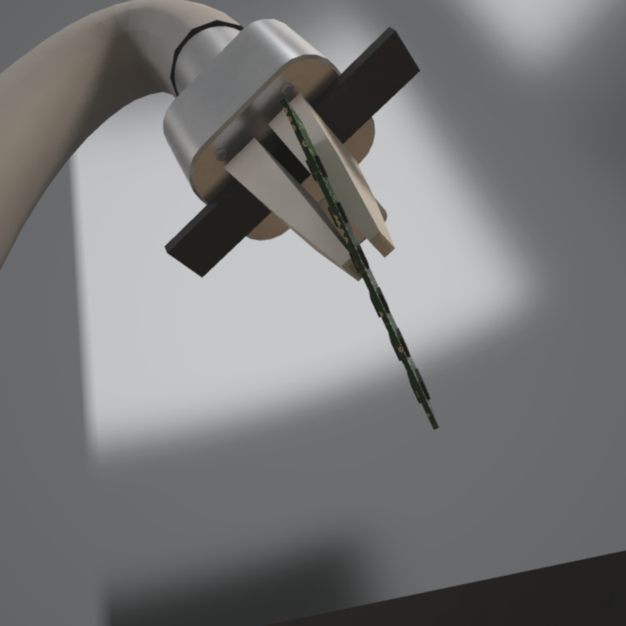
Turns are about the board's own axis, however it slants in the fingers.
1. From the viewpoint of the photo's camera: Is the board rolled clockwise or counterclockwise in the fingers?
Clockwise

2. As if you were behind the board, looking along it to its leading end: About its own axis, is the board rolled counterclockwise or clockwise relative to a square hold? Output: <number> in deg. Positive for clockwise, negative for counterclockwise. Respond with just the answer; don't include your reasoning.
-17
